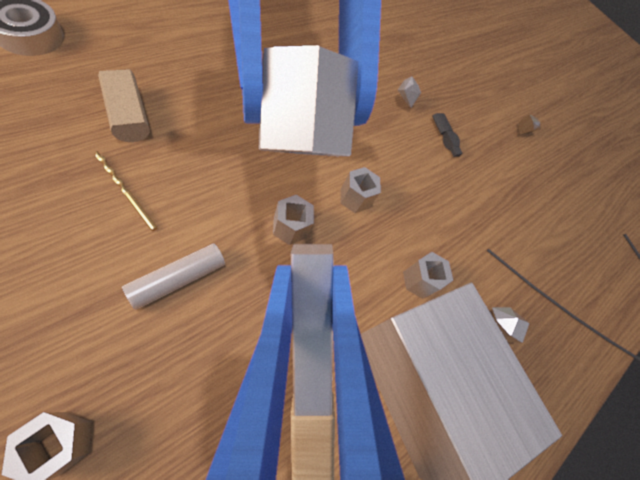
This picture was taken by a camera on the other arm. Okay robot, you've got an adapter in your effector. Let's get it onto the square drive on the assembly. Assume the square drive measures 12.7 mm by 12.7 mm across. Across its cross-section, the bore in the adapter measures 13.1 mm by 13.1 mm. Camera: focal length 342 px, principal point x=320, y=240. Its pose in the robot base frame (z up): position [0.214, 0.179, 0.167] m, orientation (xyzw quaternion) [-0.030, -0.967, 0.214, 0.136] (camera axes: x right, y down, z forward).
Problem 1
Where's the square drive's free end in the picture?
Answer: x=312, y=249
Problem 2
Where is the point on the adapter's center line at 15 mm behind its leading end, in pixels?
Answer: x=306, y=93
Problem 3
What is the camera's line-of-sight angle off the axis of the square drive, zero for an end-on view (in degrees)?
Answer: 76°
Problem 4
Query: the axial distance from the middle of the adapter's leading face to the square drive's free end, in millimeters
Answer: 28.8 mm
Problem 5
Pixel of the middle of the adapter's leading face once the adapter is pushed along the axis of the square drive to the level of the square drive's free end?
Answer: x=304, y=257
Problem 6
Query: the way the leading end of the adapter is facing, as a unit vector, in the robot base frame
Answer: [0.01, 0.79, -0.62]
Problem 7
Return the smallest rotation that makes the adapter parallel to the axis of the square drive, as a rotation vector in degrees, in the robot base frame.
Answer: [1, 2, 3]
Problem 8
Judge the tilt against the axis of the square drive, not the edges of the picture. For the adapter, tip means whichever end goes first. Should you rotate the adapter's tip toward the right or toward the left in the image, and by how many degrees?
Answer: Toward the right, 4°
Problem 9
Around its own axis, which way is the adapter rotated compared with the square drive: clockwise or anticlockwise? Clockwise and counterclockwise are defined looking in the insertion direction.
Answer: Clockwise
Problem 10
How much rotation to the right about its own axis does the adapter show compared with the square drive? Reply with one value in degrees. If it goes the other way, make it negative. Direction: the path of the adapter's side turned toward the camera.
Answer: -18
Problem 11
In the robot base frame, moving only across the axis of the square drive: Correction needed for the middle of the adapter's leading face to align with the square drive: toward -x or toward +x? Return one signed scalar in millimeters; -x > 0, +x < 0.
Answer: 4.7
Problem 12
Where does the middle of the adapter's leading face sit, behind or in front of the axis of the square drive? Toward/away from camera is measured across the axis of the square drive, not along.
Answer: In front
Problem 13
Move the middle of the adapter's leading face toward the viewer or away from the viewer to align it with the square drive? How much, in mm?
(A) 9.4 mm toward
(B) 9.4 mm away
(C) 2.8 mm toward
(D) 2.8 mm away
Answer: B
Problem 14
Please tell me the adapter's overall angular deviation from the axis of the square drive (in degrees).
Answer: 4°
